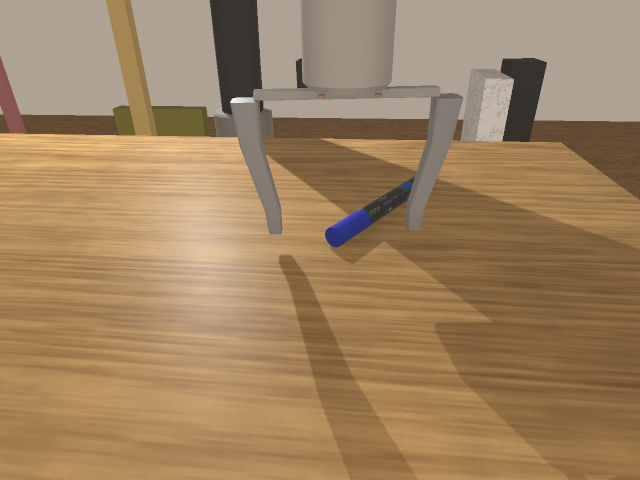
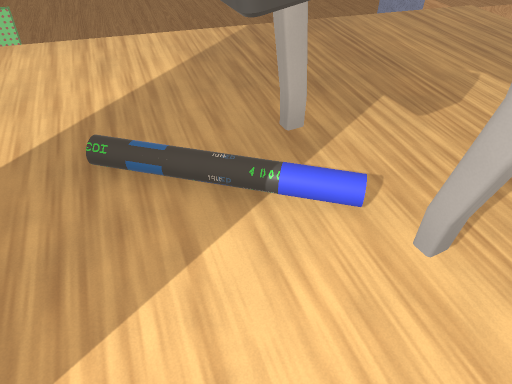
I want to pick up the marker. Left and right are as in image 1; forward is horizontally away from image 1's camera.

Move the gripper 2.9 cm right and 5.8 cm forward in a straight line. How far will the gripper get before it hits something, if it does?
All the way
